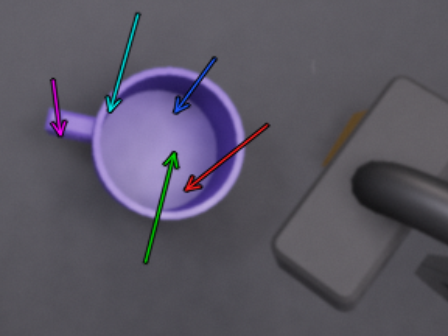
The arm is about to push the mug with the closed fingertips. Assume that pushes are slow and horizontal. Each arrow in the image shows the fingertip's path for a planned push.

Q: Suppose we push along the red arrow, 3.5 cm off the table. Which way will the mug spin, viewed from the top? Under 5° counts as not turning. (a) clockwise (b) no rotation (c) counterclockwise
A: a
